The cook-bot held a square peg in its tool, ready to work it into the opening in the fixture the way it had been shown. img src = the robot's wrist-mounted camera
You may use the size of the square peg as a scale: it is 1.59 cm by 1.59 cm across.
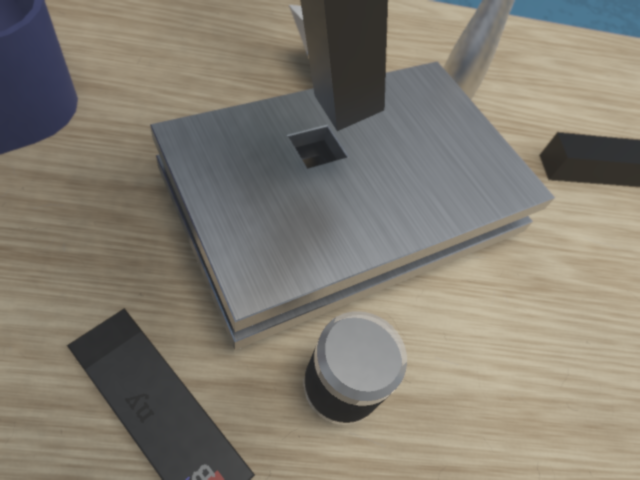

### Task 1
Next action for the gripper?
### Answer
Tilt the square peg's rear end 13° to the right and 9° away from the viewer, pivoting on its tip. Shift the square peg 6.7 mm to the left and 8.2 mm away from the viewer. Then push it straight in.
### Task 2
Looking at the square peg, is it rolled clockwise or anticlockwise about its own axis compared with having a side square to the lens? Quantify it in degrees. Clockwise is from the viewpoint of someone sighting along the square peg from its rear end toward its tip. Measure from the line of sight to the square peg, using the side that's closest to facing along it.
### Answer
Anticlockwise, 24°
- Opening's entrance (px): (317, 146)
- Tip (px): (349, 103)
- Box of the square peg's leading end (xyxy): [314, 76, 384, 131]
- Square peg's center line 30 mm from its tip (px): (343, 20)
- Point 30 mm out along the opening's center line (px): (332, 79)
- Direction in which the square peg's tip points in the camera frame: [0.10, 0.44, 0.89]
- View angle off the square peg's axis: 42°
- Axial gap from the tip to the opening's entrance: 29.6 mm
